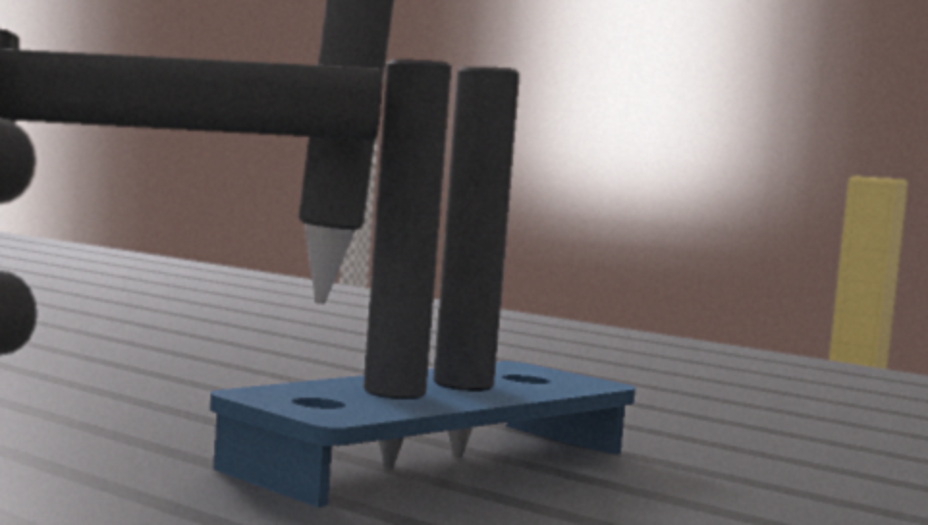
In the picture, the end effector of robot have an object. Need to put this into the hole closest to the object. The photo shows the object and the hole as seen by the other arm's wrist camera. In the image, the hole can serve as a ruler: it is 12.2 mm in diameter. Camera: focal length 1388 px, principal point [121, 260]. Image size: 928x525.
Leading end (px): [319, 303]
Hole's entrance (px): [318, 403]
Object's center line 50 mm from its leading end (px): [349, 81]
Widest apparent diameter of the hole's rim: 55 px
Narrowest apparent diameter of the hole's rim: 11 px
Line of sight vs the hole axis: 79°
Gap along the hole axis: 22.0 mm
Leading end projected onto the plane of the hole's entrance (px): [313, 399]
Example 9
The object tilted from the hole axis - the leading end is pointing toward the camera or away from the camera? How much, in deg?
0°
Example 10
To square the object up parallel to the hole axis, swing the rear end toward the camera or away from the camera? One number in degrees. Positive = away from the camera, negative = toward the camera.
0
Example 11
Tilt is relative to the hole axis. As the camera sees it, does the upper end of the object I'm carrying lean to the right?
Yes
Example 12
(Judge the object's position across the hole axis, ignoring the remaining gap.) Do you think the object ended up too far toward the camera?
No
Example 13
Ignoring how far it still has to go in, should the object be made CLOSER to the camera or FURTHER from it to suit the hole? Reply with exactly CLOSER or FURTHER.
CLOSER
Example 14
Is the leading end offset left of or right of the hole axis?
Left
